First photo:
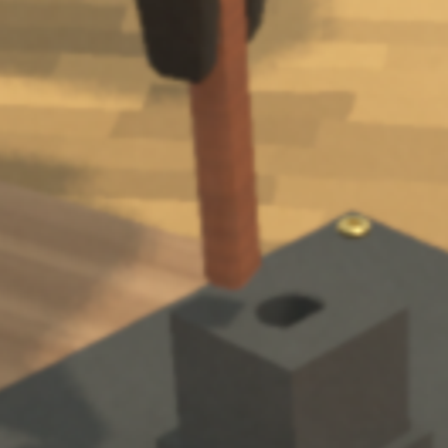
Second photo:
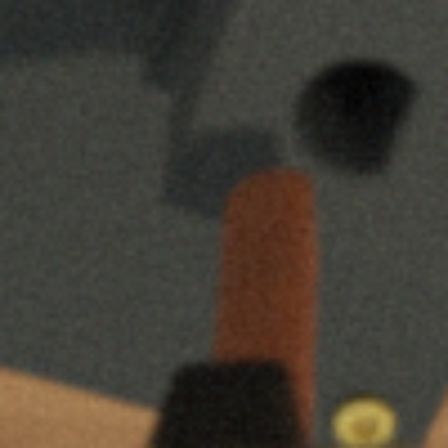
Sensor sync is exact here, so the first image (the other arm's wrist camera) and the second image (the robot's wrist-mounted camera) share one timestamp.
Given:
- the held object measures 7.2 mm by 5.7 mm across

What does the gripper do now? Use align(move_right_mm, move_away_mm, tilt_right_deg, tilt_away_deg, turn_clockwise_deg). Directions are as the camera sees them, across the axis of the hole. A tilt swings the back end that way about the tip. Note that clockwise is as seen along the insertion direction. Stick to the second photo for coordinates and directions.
align(4.8, -3.9, 0, -1, 22)

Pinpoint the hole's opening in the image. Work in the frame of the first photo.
[289, 308]

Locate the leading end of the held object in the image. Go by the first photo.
[235, 273]

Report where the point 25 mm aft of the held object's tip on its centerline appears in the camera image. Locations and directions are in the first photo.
[220, 71]

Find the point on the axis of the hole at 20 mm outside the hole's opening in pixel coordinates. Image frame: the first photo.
[282, 153]

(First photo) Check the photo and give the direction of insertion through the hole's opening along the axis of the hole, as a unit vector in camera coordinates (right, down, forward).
[-0.03, 0.76, 0.65]

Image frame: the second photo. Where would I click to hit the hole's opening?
[360, 120]

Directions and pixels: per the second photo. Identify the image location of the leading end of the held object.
[281, 218]

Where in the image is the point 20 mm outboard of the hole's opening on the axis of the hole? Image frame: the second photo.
[359, 295]

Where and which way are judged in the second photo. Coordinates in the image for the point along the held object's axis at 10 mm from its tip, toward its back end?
[276, 309]

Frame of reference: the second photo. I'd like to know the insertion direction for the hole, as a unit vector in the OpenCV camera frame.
[0.03, -0.57, 0.82]

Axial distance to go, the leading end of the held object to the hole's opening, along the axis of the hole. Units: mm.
5.6 mm

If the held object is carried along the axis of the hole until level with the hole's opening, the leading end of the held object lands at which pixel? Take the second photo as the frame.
[283, 171]

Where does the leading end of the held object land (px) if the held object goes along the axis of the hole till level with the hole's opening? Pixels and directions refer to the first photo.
[238, 315]

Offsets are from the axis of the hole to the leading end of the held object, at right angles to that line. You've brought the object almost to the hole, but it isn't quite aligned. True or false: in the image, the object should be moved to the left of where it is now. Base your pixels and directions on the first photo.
False
